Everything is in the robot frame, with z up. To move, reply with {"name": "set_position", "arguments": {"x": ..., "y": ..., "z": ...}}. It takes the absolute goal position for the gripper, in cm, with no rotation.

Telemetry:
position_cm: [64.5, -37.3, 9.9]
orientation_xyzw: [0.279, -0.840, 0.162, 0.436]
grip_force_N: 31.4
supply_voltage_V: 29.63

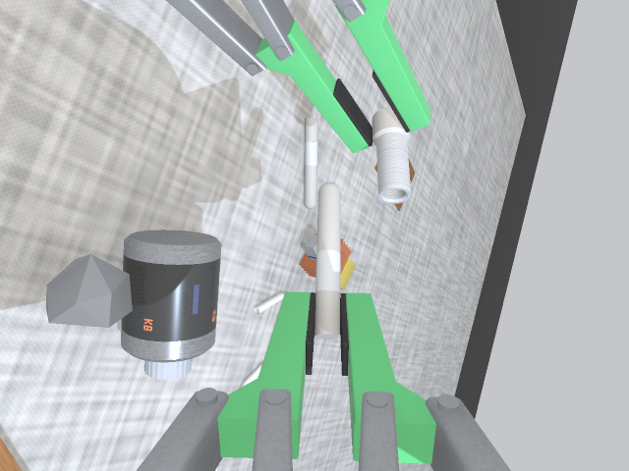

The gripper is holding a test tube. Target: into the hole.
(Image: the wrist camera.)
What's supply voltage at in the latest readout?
29.63 V
